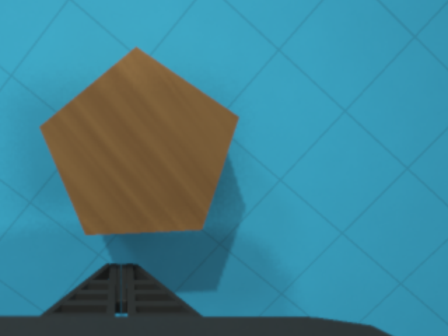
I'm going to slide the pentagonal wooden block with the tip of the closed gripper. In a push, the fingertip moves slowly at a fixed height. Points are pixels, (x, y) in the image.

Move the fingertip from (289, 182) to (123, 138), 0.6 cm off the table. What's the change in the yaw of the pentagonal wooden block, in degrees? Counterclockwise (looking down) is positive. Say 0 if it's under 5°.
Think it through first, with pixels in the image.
In the image, it goes mostly left.
The center of mass is at (138, 145).
The push's line passes through the center of mass.
Pushing left, through the center of mass, slides it with almost no turn.
Answer: 0
